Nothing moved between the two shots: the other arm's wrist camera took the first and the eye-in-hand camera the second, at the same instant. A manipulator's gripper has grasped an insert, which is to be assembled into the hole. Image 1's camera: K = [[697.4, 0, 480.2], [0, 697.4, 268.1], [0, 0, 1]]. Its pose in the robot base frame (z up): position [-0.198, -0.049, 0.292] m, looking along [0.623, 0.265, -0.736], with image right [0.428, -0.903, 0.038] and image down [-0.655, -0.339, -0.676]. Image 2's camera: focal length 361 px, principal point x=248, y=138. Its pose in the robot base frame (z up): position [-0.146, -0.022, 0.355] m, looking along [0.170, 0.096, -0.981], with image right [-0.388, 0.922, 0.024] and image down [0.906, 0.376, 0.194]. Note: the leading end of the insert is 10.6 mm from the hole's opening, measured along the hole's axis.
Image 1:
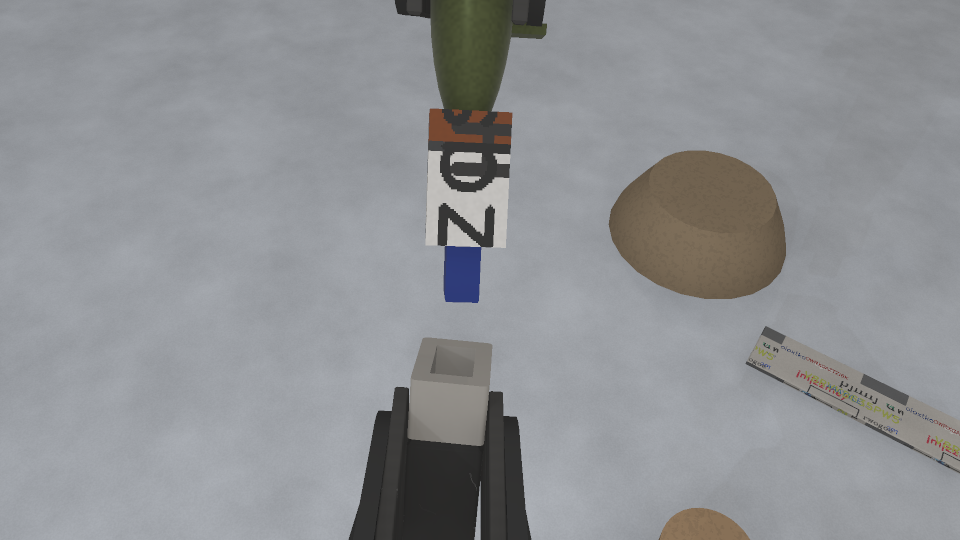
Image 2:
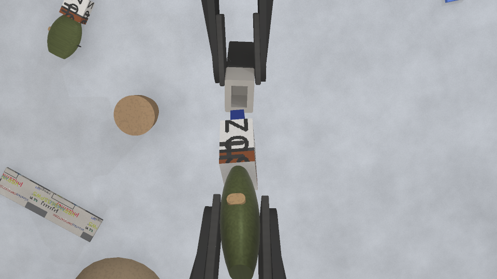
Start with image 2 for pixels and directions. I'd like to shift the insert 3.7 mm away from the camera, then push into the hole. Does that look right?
No. That move goes the wrong way. Tilt the insert's tail end 3° left and 9° toward the camera, pivoting on its tip. Turn it 7° clockwise, as seen from its tail end. Move the insert 3.7 mm toward the camera. Then push it straight in.
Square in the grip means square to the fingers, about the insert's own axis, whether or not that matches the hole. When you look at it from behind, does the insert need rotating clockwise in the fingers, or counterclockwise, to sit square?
clockwise
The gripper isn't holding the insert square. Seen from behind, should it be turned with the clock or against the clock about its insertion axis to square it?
It should be turned with the clock.
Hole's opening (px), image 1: x=454, y=360
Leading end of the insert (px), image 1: x=460, y=296
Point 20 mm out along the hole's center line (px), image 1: x=462, y=251
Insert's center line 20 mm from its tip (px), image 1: x=464, y=182
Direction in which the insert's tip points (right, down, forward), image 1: [-0.04, 0.99, 0.16]
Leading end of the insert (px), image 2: x=238, y=117
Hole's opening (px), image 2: x=239, y=96
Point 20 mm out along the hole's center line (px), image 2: x=237, y=124
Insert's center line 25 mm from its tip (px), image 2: x=239, y=163
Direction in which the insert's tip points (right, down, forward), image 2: [-0.03, -0.76, 0.65]
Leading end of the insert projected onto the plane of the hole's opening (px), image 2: x=239, y=103
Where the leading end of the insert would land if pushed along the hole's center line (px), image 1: x=455, y=351
